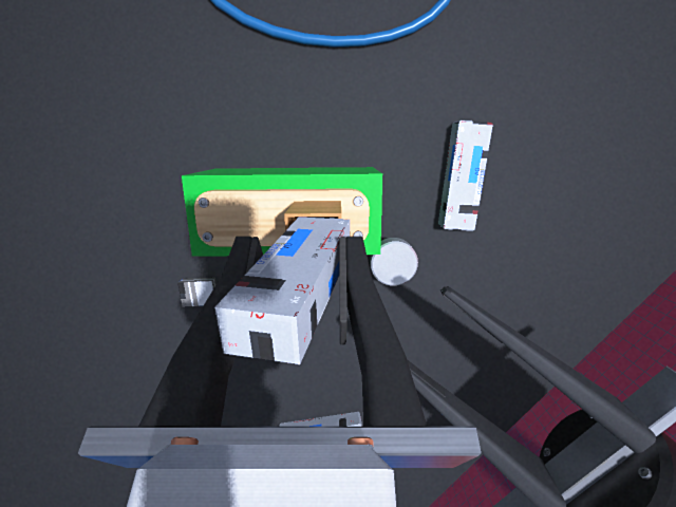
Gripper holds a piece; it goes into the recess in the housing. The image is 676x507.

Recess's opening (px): (313, 233)
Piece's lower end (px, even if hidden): (325, 233)
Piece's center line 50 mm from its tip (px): (282, 299)
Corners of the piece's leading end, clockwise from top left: (302, 217), (348, 220), (348, 248), (304, 245)
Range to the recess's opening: 15.6 cm
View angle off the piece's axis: 26.5°
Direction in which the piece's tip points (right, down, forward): [0.22, -0.42, 0.88]
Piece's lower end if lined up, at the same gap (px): (312, 238)
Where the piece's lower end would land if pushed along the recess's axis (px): (326, 229)

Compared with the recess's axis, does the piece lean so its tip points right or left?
Right

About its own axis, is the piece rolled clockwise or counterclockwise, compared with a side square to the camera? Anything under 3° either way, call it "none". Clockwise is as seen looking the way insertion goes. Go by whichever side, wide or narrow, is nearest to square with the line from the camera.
Counterclockwise

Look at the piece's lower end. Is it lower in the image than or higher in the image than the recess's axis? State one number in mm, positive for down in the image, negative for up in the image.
-2.1

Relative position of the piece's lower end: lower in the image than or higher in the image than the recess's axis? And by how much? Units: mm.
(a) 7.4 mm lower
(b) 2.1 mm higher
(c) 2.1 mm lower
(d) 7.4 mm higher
b

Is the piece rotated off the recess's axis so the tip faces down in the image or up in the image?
Up

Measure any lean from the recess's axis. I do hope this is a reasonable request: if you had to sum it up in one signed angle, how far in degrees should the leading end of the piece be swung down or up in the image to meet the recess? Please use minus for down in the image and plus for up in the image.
-8.5°
